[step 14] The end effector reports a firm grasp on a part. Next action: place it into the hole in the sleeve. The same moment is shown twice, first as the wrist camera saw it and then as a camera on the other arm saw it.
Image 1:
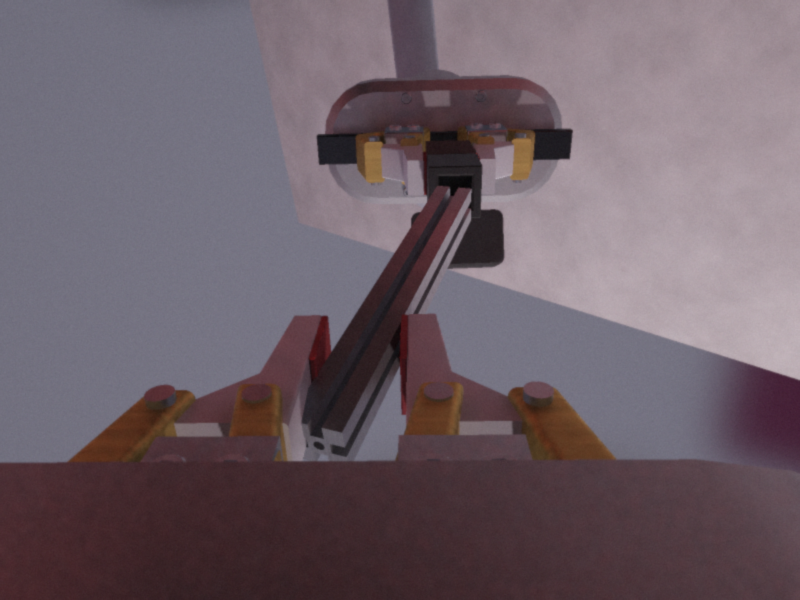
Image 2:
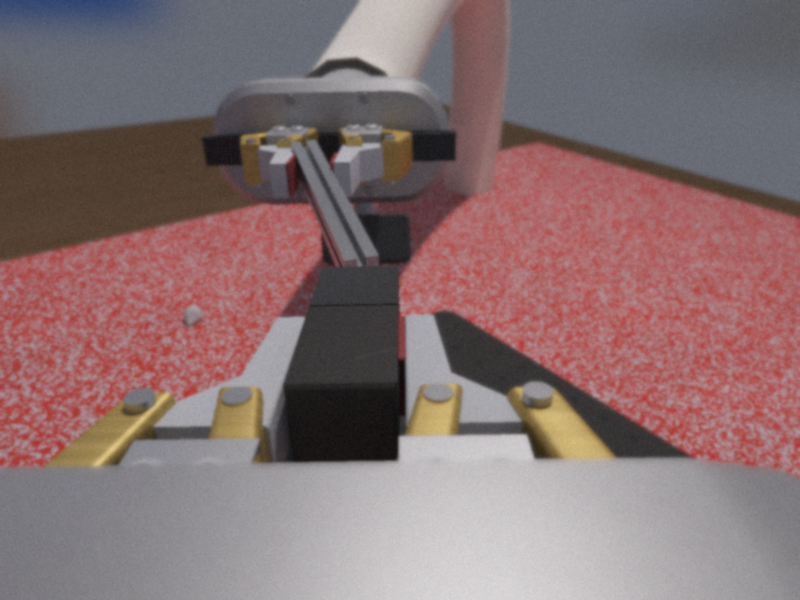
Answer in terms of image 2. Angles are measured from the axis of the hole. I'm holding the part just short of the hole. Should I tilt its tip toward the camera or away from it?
Toward the camera.

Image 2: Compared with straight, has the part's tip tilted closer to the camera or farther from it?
Farther from the camera.
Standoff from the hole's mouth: 28.0 mm

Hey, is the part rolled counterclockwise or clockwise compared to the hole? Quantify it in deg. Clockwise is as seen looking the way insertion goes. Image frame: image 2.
0°

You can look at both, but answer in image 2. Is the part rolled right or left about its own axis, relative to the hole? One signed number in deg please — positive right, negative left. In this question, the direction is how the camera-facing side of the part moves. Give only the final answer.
0
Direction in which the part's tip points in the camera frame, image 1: [0.33, -0.58, 0.74]
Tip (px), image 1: (454, 203)
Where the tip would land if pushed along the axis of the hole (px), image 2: (354, 315)
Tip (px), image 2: (361, 272)
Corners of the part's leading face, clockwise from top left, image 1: (437, 185), (471, 188), (470, 220), (438, 216)

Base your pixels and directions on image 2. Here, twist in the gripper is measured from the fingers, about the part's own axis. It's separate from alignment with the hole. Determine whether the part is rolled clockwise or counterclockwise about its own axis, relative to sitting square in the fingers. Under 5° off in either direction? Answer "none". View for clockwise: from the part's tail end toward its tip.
none

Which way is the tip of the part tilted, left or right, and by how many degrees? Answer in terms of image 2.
Right, 20 degrees
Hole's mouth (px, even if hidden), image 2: (362, 300)
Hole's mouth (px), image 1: (455, 192)
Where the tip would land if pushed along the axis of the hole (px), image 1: (448, 180)
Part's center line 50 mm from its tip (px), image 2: (325, 197)

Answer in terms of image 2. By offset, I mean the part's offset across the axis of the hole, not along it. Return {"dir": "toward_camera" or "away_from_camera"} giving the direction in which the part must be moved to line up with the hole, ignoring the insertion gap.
{"dir": "toward_camera"}
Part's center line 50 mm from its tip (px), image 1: (398, 303)
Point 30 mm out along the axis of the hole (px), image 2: (369, 256)

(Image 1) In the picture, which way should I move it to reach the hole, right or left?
right

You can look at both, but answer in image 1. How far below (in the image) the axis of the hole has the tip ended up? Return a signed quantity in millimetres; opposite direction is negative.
-4.2

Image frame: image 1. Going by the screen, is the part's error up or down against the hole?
The error is up on the screen.
